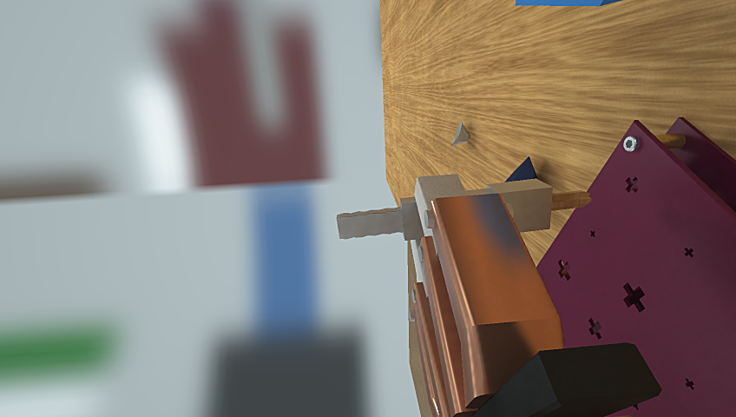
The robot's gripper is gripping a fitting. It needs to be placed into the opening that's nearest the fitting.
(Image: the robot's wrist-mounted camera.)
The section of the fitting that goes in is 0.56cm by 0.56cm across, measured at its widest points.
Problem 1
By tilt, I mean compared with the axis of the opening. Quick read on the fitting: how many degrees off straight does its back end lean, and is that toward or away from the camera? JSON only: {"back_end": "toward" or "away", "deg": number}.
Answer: {"back_end": "away", "deg": 3.1}
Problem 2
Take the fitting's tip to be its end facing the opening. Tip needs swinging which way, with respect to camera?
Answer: Away from the camera.
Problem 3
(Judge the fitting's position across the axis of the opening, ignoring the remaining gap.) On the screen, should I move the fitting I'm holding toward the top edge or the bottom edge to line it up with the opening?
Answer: top
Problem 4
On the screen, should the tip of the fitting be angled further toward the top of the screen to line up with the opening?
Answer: No
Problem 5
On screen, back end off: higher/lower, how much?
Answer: Lower, 2.7°
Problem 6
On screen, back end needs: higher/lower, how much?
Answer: Higher, 2.7°
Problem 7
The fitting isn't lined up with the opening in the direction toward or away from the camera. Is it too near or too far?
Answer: Too far
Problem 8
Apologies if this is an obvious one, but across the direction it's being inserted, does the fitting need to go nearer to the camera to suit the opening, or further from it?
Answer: nearer
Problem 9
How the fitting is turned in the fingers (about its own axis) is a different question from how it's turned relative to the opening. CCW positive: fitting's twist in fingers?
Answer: +29.1°
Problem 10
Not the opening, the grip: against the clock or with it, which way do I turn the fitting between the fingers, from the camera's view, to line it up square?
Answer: with
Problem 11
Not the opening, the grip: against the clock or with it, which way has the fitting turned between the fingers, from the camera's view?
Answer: against
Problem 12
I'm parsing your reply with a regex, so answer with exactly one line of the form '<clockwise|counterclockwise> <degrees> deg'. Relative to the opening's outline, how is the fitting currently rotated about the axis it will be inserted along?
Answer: counterclockwise 29.1 deg
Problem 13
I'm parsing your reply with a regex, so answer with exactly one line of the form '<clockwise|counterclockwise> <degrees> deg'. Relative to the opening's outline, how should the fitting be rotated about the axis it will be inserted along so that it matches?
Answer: clockwise 29.1 deg
